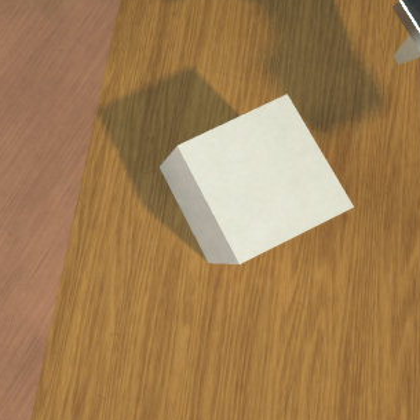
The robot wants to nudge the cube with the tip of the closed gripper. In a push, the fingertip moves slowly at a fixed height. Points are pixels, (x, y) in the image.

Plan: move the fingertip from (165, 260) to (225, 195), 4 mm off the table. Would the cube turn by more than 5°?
No
